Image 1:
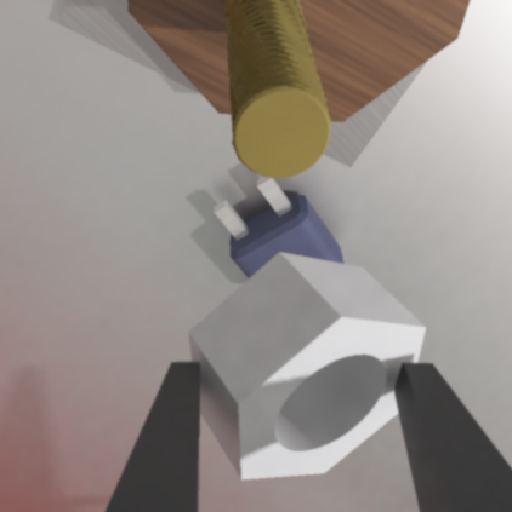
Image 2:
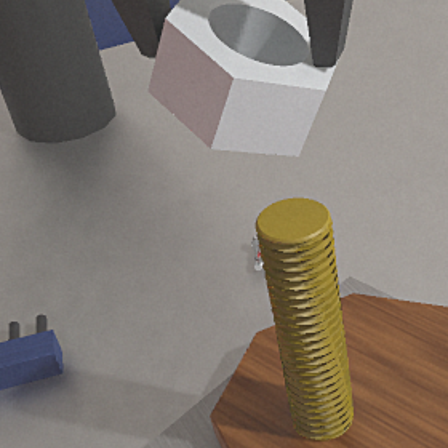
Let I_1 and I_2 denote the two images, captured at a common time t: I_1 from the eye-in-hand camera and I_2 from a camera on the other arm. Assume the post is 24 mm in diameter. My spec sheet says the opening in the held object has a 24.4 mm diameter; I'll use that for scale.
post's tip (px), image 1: (281, 136)
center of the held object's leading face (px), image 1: (277, 338)
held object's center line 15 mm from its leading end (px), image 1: (316, 386)
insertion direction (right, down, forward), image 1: [-0.01, -0.72, 0.69]
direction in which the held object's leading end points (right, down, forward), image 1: [-0.44, -0.63, 0.64]
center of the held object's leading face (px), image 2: (236, 103)
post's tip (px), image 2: (293, 217)
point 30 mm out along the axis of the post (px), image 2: (280, 132)
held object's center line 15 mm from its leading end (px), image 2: (253, 53)
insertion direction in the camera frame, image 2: [0.03, 0.76, 0.65]
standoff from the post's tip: 48.9 mm
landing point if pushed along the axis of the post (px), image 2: (264, 255)
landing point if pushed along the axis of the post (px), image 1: (264, 205)
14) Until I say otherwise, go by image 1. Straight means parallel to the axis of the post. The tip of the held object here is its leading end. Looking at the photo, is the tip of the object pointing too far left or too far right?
It's pointing too far left.
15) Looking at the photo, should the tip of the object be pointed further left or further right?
It should be pointed further right.
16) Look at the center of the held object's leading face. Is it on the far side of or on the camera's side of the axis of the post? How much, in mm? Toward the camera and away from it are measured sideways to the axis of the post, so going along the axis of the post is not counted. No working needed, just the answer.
far side, 18.1 mm
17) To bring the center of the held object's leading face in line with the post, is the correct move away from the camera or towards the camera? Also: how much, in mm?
towards, 18.1 mm
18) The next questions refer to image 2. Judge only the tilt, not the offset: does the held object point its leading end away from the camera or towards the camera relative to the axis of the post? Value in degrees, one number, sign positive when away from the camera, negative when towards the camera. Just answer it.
9
